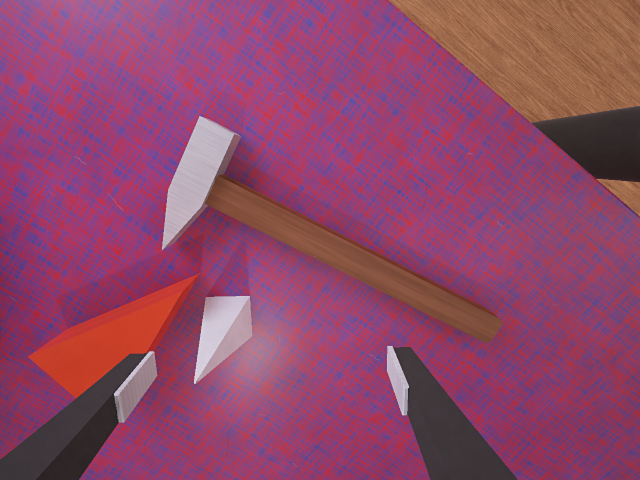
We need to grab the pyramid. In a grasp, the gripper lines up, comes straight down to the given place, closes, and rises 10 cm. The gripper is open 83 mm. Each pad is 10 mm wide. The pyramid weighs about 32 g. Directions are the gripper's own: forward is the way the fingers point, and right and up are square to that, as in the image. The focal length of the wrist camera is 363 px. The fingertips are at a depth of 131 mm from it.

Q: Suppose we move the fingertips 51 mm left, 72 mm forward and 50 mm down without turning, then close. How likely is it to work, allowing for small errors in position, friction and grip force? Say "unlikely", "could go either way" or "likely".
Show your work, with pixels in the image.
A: Open fingertips: (130, 374) and (273, 371)
Their height above the table: 81 mm
Way in: clear.
The fingers overlap it by 6 mm from their tips.
Width at the pads: 2 mm
Once gripped, the pads press on it about 10° from head-on.
Weight: about 32 g
Center of mass: (222, 329), 0 mm horizontally from the middle of where it's gripped
The pads can hold that.
Answer: likely

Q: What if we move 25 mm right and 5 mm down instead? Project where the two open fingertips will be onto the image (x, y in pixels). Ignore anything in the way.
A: (227, 373) and (454, 368)

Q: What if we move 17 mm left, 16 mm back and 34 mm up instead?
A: (60, 292) and (342, 286)
